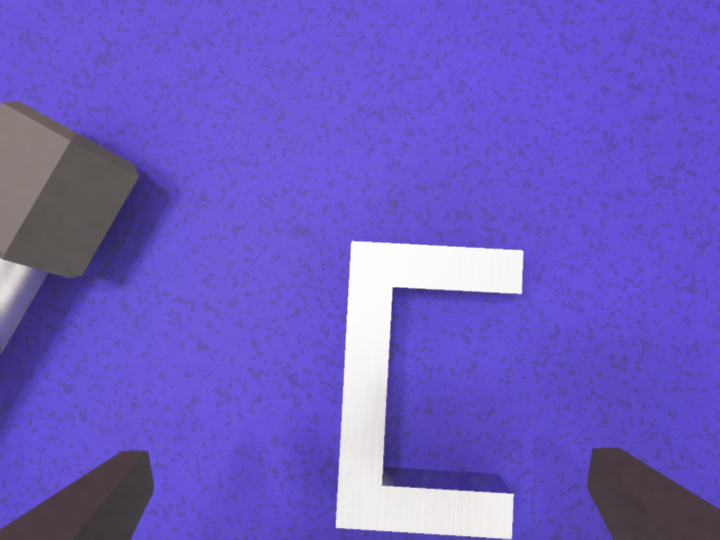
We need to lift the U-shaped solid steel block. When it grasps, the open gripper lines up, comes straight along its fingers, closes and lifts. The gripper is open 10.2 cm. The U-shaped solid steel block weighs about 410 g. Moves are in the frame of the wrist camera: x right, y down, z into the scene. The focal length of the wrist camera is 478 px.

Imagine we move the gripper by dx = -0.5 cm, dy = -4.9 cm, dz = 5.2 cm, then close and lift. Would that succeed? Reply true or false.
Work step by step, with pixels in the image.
Open fingertips: (202, 263) and (500, 260)
Their height above the table: 2.5 cm
Way in: clear.
Between the pads: nothing. They close 0.4 cm short of it.
Answer: false

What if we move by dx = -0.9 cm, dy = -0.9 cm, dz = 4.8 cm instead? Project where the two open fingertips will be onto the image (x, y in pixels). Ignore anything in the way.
(185, 383) and (491, 381)

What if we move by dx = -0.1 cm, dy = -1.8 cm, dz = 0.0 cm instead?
(146, 394) and (584, 390)

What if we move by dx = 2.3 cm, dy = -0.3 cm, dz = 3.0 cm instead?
(271, 416) and (618, 414)
